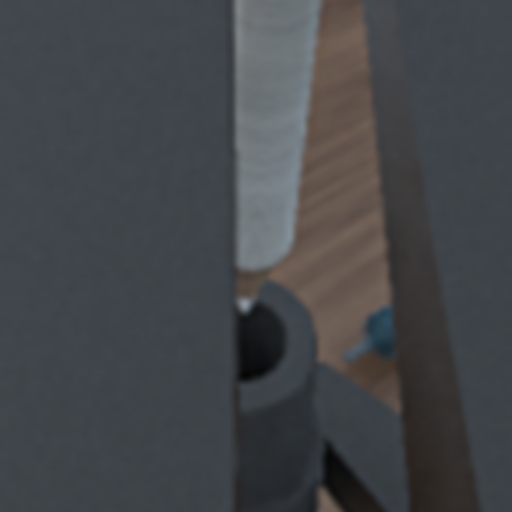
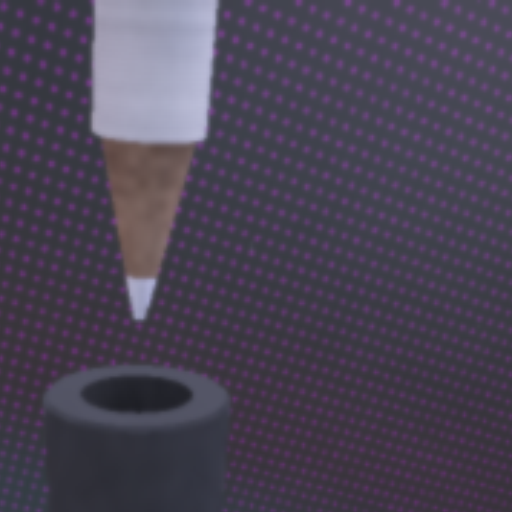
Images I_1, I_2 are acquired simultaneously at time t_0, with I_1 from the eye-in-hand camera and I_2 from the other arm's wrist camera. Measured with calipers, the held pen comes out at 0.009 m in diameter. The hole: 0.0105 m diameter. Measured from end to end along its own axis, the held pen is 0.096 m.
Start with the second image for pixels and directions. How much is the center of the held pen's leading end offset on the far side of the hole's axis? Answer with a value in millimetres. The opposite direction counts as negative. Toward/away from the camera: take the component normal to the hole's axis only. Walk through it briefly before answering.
The second image: leading end at (139,317), hole at (136,393)
The first image: leading end at (244,306), hole at (243,339)
Let g be the gap along the axis, d the offset away from the second image's camera, and s the offset to the right in the second image
s ≈ 0.1 mm
In the second image it looks 6.4 mm out along the axis: 0.95 g + 0.32 d = 6.4
In the first image it looks 0.2 mm across the axis (right is positive): -0.57 d + 0.82 s = 0.2
Solving: g = 6.8 mm, d = -0.2 mm
Final answer: -0.2
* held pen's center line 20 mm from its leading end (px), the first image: (254,198)
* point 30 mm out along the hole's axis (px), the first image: (243,178)
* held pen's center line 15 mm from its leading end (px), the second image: (149,121)
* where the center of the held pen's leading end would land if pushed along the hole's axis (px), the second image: (138,393)
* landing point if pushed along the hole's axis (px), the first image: (244,339)
